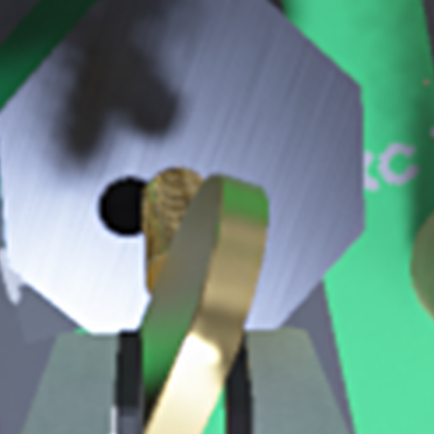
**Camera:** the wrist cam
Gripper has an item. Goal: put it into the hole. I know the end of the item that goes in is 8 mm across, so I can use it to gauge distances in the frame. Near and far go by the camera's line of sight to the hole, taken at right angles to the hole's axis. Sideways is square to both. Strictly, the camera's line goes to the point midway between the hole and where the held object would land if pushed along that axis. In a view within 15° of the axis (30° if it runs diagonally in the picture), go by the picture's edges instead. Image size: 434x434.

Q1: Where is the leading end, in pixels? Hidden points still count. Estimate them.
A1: (177, 194)

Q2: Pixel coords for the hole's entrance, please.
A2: (129, 207)

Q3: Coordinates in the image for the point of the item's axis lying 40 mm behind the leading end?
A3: (181, 381)

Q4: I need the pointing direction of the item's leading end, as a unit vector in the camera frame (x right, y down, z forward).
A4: [0.01, -0.42, 0.91]

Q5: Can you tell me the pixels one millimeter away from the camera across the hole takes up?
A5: 7.4

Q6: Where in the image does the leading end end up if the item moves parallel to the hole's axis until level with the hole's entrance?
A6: (161, 165)

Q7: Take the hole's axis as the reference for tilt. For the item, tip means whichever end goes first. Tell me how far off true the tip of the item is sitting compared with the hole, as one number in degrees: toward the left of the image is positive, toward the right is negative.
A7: -12°

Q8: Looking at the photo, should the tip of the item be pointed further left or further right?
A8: It should be pointed further left.

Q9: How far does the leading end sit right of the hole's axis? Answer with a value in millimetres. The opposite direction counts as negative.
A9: +6

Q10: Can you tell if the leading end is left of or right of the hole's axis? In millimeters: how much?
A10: right, 6 mm

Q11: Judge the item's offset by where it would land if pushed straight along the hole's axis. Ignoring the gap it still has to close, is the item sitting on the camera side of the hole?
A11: Yes

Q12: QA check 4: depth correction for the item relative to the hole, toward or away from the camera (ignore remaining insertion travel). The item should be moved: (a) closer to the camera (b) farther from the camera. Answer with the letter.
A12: b

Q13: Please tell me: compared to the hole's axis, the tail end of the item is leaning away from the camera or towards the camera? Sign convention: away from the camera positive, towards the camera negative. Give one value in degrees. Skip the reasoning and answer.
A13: +6

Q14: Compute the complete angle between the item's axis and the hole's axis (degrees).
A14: 13 degrees
